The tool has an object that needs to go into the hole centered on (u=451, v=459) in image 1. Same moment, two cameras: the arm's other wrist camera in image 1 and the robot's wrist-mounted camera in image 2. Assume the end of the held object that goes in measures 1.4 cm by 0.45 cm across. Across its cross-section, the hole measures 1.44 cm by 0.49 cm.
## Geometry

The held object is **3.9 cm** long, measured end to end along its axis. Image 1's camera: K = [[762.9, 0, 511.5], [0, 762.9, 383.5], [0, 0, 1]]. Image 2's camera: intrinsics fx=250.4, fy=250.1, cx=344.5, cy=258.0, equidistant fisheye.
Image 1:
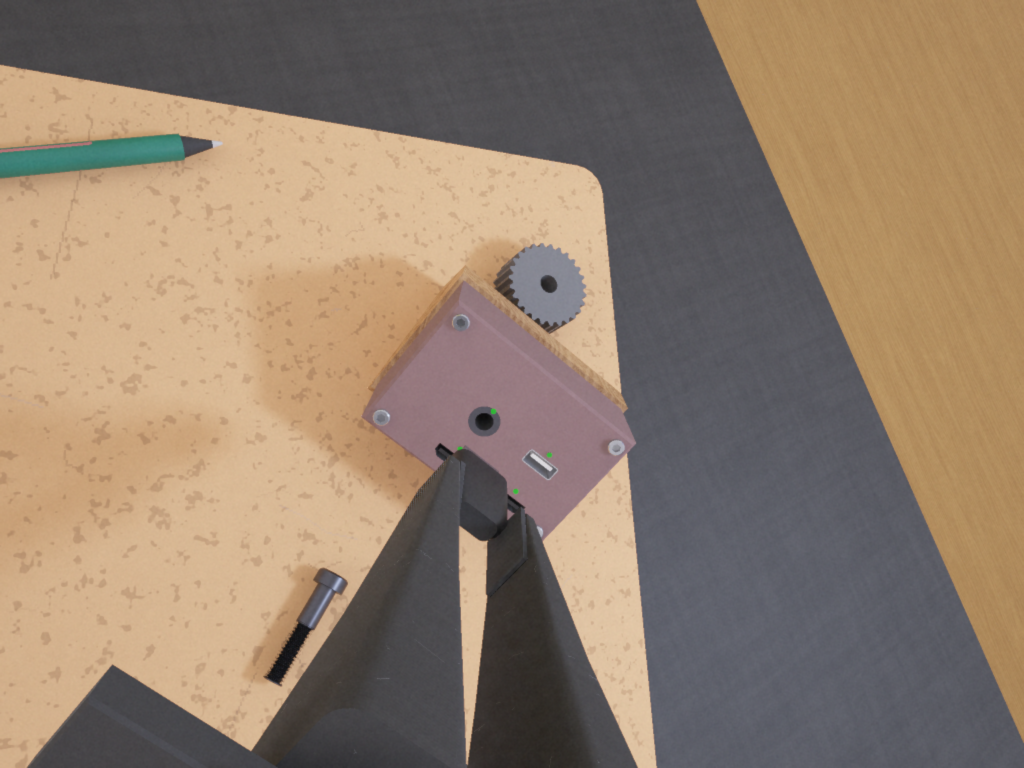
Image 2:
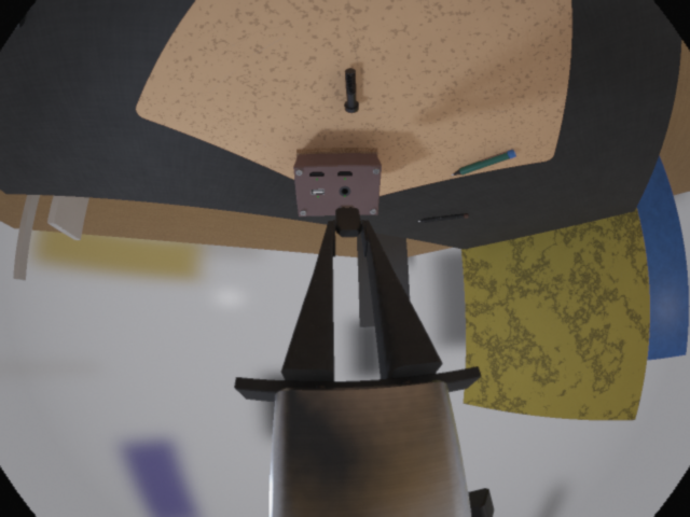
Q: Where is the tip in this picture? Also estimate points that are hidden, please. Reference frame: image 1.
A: [477, 462]
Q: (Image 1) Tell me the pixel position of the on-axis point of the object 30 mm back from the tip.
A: [474, 505]
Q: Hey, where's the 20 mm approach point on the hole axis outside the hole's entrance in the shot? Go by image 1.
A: [447, 482]
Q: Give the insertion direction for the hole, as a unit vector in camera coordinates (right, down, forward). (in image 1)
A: [-0.01, -0.31, 0.95]
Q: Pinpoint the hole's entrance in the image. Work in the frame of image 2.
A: [344, 173]
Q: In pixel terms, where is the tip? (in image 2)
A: [346, 207]
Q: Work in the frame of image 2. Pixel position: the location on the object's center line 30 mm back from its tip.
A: [348, 226]
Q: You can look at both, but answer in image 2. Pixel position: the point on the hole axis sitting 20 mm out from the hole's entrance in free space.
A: [345, 182]
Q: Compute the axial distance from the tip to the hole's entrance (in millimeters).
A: 34.6 mm
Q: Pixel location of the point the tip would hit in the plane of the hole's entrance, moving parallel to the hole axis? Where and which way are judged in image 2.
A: [345, 189]
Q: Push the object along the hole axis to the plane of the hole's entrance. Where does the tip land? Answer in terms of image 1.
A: [480, 424]
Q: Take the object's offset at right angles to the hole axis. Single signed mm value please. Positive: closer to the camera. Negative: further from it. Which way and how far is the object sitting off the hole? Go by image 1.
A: 15.0
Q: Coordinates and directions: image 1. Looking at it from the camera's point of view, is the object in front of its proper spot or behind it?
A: front
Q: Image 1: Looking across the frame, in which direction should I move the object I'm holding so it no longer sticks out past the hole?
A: To the left.
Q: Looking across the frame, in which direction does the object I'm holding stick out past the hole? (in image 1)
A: To the right.
